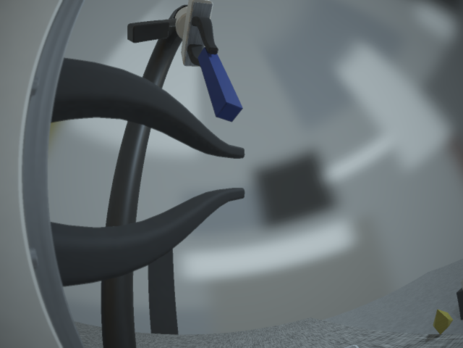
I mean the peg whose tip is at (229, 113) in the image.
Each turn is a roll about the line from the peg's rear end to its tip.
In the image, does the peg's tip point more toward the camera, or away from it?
toward
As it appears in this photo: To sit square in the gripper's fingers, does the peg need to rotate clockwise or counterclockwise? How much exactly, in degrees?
20° counterclockwise
